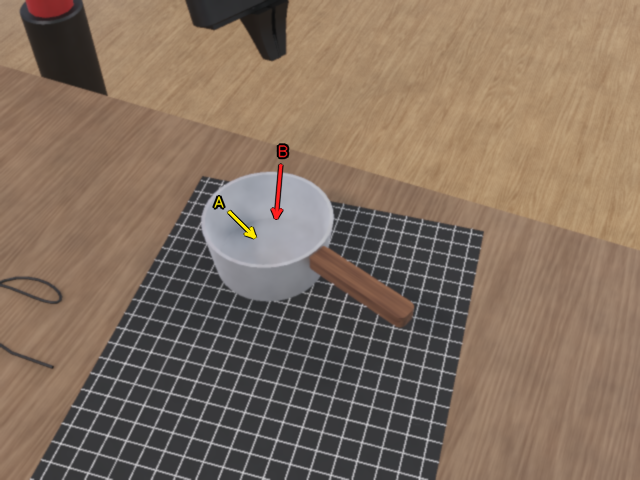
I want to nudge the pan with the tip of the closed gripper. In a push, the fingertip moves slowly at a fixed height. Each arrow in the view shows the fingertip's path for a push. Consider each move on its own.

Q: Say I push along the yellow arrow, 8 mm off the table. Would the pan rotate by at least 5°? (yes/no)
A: no

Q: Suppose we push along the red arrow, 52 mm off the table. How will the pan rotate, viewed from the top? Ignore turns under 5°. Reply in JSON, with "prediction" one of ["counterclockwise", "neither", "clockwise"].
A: {"prediction": "neither"}
